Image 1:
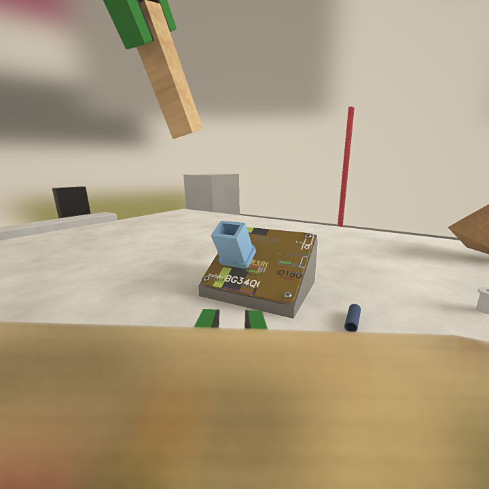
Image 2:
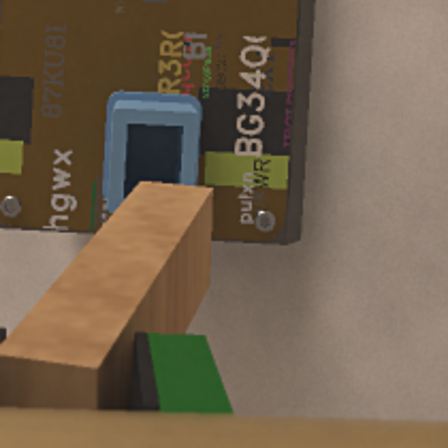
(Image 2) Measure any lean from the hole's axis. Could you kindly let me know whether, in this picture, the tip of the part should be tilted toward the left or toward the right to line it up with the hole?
The tip should be tilted toward the left.
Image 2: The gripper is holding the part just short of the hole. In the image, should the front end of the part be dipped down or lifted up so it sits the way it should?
down
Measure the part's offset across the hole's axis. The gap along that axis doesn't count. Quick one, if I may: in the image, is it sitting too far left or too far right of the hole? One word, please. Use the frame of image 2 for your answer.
right
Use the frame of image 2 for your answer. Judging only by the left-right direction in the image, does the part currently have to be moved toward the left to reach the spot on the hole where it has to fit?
Yes
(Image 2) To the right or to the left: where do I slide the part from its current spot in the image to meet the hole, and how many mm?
To the left, 3 mm
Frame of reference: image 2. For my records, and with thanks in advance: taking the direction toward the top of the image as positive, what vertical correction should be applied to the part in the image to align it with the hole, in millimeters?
+2 mm
